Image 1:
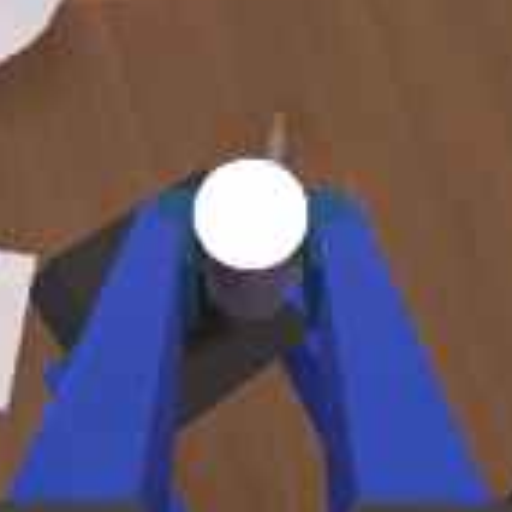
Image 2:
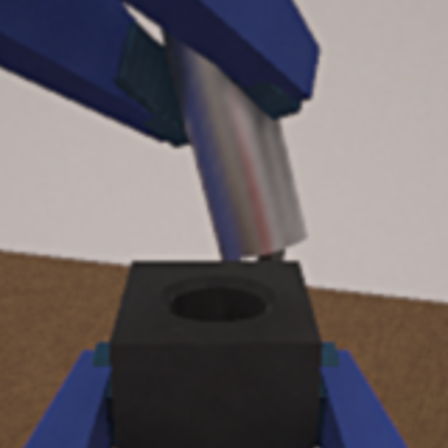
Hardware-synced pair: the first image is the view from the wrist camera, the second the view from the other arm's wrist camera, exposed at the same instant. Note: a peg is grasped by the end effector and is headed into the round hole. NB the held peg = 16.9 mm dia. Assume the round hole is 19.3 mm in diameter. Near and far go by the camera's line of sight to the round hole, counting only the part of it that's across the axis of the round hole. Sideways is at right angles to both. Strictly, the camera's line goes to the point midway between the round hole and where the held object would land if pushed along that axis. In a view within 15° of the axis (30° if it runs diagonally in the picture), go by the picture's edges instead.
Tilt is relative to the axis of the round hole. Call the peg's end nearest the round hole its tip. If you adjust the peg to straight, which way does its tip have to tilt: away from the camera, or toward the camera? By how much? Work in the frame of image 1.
Toward the camera, 16 degrees
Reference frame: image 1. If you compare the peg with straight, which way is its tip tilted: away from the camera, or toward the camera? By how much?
Away from the camera, 16 degrees
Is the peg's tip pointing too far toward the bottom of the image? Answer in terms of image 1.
Yes
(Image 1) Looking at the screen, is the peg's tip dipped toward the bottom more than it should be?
Yes
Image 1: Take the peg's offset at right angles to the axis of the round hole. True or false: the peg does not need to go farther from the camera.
True
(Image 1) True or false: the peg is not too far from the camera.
False
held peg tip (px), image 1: [250, 276]
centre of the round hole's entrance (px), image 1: [189, 298]
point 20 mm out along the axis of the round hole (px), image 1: [220, 278]
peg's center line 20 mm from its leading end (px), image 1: [250, 249]
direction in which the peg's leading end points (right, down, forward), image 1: [-0.01, 0.31, 0.95]
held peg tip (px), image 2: [264, 247]
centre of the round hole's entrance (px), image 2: [217, 297]
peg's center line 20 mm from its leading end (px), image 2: [237, 140]
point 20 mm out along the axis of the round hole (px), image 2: [217, 198]
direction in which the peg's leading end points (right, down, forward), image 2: [0.26, 0.93, 0.25]
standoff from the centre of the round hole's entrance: 11.4 mm
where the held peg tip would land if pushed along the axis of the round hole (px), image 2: [262, 303]
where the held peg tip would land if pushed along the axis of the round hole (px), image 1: [231, 287]
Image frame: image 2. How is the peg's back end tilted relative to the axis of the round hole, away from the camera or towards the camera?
away
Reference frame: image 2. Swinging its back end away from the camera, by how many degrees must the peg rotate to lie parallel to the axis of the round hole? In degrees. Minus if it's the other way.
-12
